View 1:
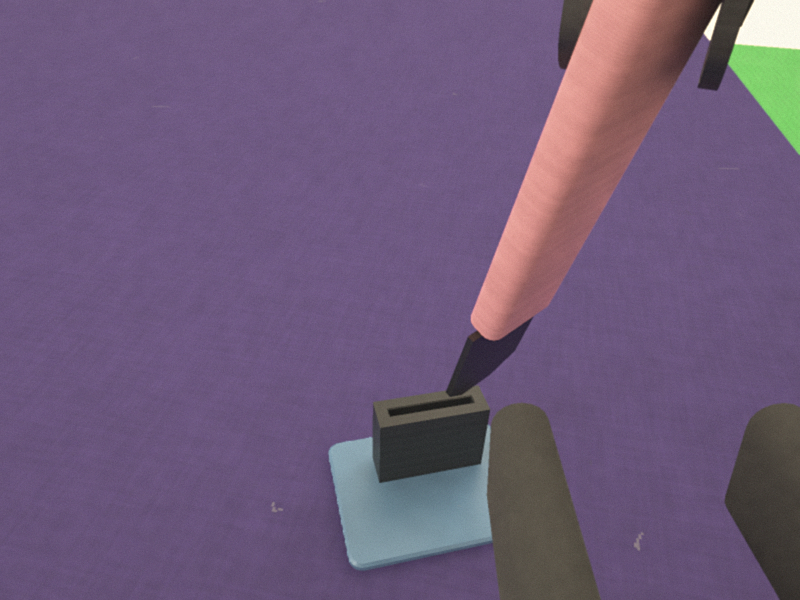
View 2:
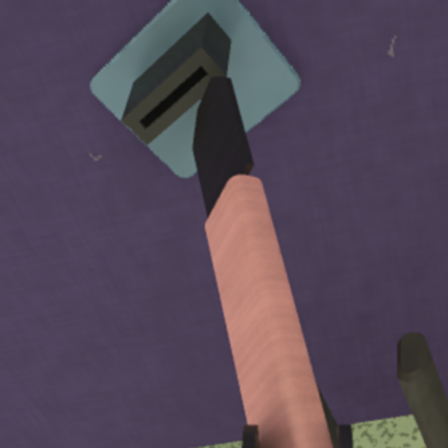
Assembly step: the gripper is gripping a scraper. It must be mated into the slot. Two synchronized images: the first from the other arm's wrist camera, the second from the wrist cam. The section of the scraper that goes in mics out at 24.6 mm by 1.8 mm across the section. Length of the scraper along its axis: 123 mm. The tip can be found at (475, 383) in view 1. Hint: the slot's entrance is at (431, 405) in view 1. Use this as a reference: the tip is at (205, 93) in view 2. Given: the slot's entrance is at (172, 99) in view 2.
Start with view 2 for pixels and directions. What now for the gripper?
Tilt the scraper's back end 17 degrees to the left and 12 degrees nearer to the camera, pivoting on its tip. Turn it 26 degrees clockwise, as seen from its back end. Shift the scraper 9 mm to the left and 8 mm further from the camera. Then push it straight in.
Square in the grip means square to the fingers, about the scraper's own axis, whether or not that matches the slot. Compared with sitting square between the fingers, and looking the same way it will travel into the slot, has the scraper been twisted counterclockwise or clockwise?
clockwise
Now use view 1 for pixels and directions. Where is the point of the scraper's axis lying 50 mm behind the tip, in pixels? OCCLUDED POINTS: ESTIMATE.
(523, 284)
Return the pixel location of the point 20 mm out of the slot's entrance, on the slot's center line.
(435, 354)
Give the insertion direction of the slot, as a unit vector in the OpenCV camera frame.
[-0.03, 0.80, 0.60]
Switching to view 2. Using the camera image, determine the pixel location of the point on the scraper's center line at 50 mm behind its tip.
(240, 237)
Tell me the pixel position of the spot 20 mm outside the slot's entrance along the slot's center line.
(164, 133)
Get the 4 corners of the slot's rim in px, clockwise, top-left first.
(139, 122), (201, 66), (208, 74), (146, 129)
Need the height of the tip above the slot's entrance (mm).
9 mm
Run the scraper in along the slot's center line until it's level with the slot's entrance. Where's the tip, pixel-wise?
(208, 79)
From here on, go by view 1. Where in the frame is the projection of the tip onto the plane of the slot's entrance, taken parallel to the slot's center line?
(472, 405)
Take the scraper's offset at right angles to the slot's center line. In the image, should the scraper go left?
Yes
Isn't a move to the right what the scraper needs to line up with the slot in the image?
No
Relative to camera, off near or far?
Far
